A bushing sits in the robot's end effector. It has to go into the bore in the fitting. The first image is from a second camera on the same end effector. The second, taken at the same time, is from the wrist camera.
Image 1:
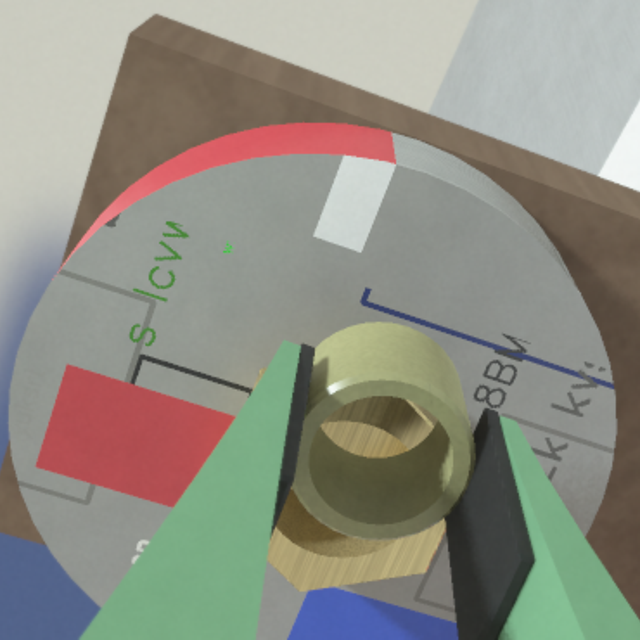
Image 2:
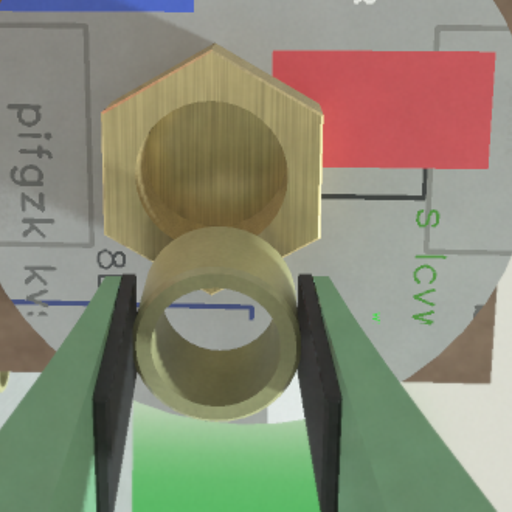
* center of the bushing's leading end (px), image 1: (378, 400)
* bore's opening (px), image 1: (343, 491)
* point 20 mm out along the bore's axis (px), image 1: (342, 575)
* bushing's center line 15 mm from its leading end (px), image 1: (380, 451)
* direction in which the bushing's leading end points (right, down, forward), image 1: [-0.03, -0.29, 0.96]
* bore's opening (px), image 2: (211, 176)
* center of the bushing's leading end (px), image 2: (219, 297)
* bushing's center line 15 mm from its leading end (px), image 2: (216, 340)
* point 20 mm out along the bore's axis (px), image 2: (203, 210)
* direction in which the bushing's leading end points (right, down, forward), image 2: [0.03, -0.25, 0.97]
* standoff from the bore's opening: 4 mm
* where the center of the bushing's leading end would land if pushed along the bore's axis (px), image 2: (220, 287)
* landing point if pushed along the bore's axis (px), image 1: (377, 385)
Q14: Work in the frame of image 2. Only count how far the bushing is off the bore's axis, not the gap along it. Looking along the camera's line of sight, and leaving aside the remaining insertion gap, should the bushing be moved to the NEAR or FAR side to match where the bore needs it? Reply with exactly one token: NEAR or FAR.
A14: NEAR
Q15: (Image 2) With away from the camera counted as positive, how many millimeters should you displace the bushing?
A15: -19 mm
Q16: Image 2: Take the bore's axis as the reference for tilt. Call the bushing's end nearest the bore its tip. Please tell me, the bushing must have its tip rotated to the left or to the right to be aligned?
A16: To the right.
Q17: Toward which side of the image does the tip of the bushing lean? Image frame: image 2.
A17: Left
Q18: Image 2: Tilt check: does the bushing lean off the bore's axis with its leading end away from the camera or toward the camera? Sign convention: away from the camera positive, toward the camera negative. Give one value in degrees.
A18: -3
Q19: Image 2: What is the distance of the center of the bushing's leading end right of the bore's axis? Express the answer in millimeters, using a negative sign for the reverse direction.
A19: 5
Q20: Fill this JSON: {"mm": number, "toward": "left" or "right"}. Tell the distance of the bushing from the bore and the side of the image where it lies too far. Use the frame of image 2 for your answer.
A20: {"mm": 5, "toward": "right"}
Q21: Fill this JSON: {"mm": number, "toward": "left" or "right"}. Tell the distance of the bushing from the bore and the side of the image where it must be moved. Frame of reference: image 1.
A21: {"mm": 5, "toward": "left"}
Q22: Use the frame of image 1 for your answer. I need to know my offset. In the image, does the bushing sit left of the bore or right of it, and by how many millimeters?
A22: Right of it, 5 mm
